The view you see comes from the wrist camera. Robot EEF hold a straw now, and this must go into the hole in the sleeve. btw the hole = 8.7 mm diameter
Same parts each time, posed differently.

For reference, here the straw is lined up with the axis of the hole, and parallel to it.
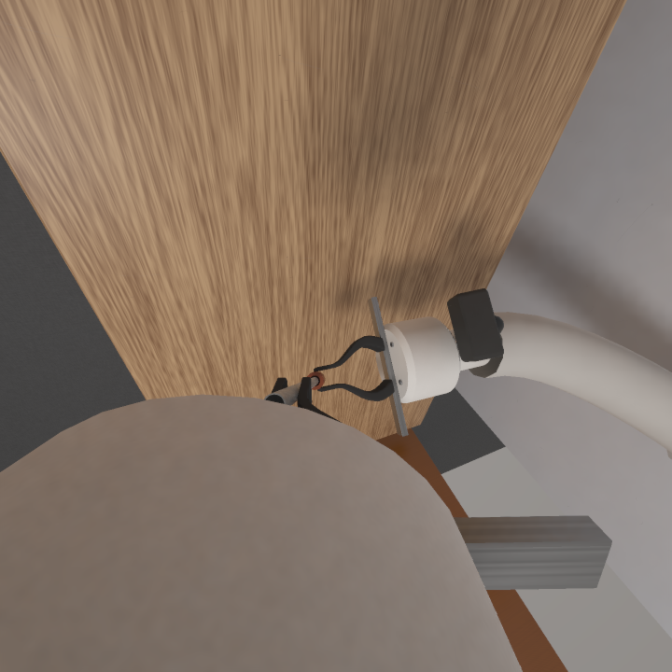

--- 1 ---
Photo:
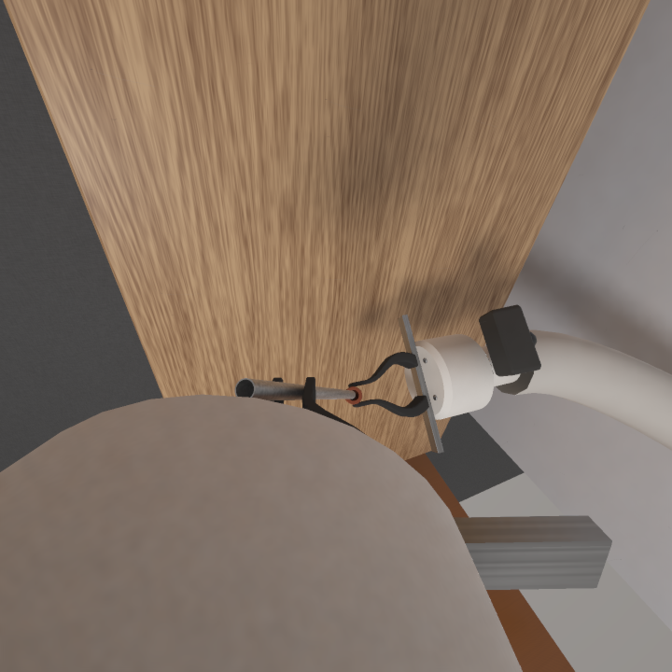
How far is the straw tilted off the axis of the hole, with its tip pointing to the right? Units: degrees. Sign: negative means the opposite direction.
14
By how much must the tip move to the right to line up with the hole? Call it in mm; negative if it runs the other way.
2.2

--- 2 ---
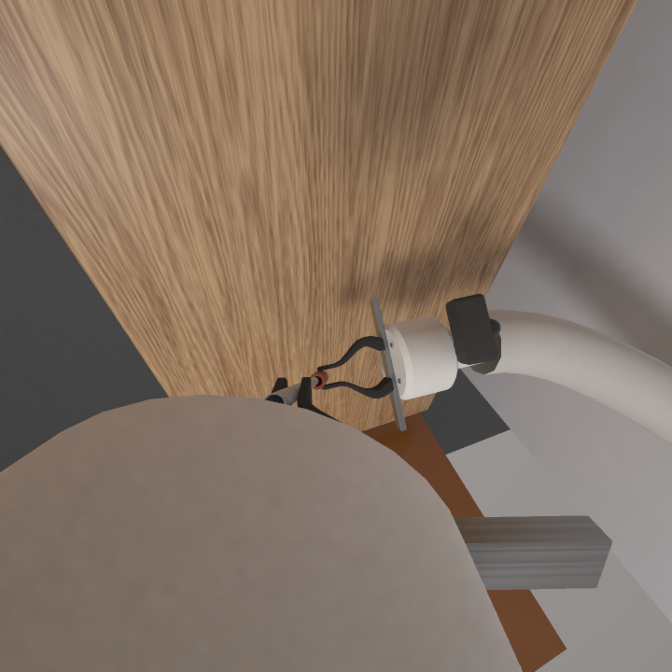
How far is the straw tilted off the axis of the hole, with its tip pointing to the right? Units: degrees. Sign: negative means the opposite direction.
-3
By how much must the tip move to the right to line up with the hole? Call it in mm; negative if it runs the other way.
0.2

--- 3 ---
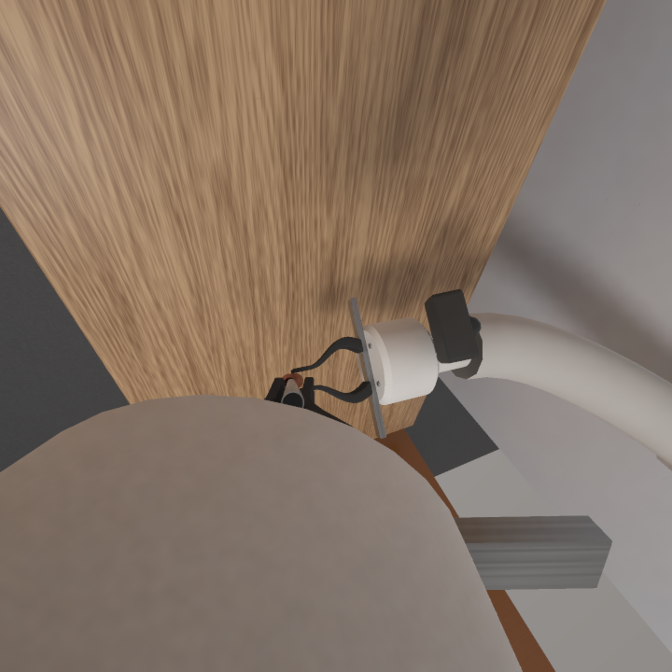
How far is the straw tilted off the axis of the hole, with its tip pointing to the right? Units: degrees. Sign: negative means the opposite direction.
-9
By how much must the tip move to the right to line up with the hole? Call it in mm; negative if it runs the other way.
-1.7

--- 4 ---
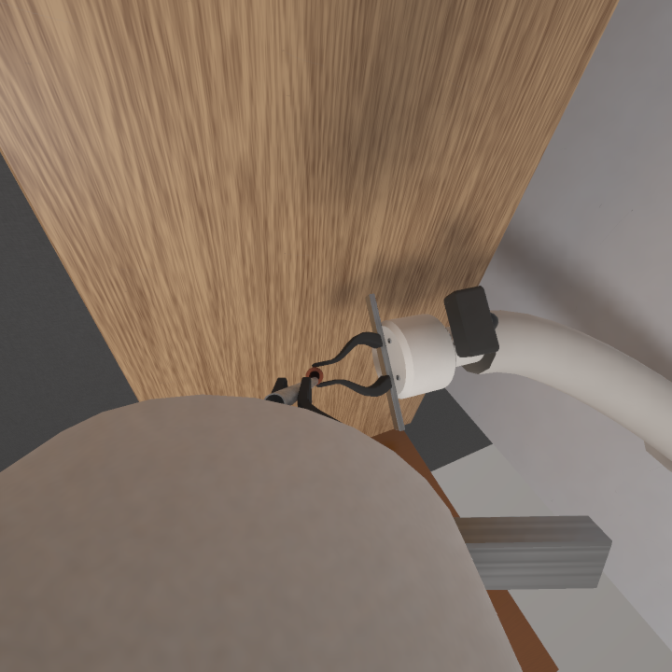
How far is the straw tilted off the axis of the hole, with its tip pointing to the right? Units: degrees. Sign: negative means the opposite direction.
2
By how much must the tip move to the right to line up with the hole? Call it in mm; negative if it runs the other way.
-0.2

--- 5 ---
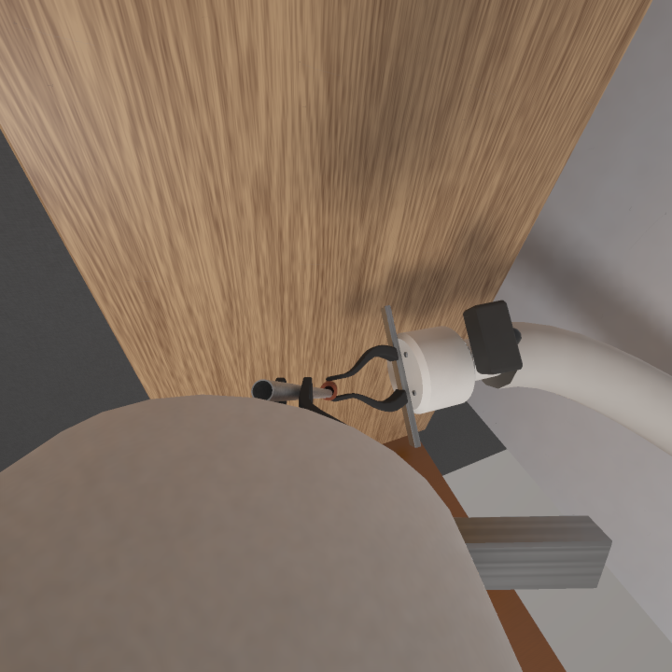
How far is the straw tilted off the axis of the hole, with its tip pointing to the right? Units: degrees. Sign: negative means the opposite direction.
5
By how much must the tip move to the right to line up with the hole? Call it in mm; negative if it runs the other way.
0.0

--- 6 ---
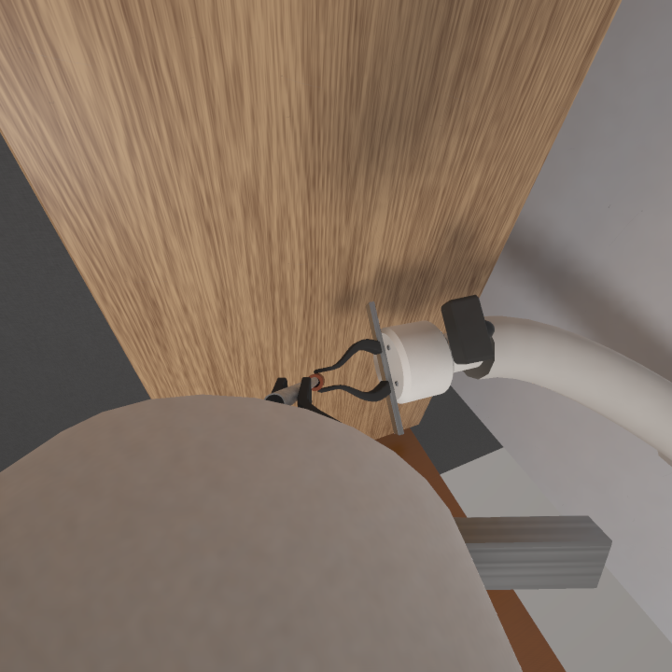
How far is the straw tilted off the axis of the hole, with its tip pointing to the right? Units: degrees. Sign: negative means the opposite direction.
0
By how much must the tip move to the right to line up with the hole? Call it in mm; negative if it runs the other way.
-0.8

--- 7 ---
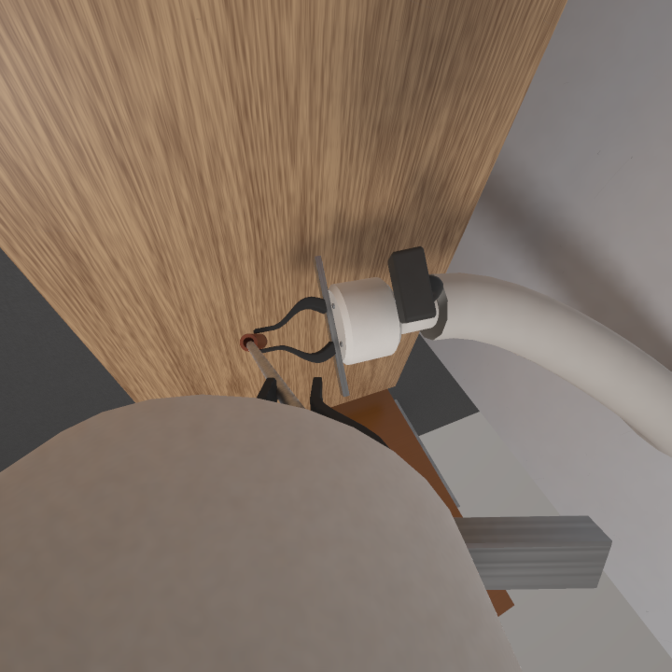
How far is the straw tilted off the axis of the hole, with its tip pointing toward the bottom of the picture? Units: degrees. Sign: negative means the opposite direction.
-11
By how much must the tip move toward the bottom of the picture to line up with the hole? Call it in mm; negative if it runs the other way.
-2.2
